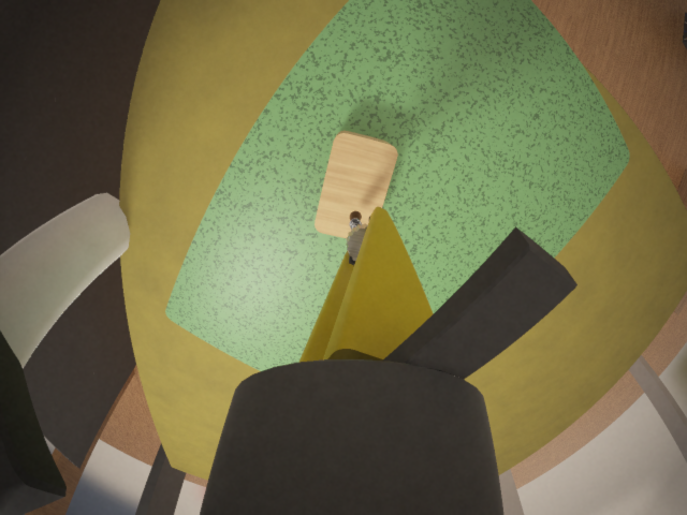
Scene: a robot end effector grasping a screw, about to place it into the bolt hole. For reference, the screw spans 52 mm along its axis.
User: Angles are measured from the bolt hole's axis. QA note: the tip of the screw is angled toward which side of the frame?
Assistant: Left

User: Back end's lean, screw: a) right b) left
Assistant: a

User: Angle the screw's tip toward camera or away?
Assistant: toward

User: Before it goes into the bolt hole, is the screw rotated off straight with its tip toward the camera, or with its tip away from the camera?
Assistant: It's rotated with its tip away from the camera.
